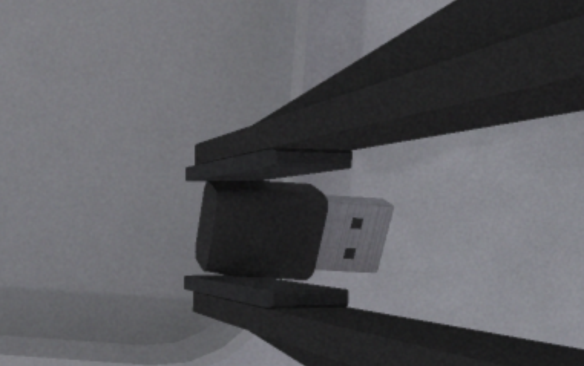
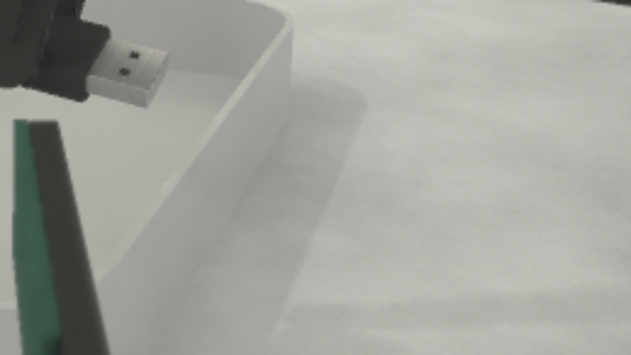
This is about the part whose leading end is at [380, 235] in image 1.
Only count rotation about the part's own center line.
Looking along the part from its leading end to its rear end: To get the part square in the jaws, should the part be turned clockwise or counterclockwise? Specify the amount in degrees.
19° clockwise
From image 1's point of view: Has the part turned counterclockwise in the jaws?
no
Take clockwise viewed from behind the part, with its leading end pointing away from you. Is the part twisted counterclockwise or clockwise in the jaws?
clockwise
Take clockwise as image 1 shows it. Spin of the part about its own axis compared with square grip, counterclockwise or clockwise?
clockwise
